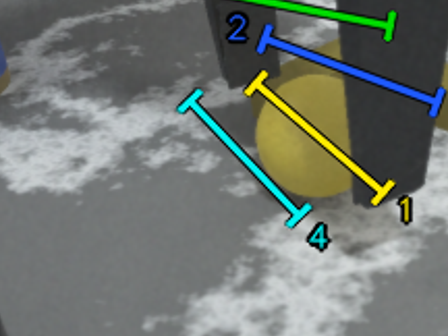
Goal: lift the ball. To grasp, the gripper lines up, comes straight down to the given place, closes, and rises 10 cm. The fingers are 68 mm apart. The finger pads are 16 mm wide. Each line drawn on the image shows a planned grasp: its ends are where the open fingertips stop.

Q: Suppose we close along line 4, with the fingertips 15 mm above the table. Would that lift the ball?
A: No
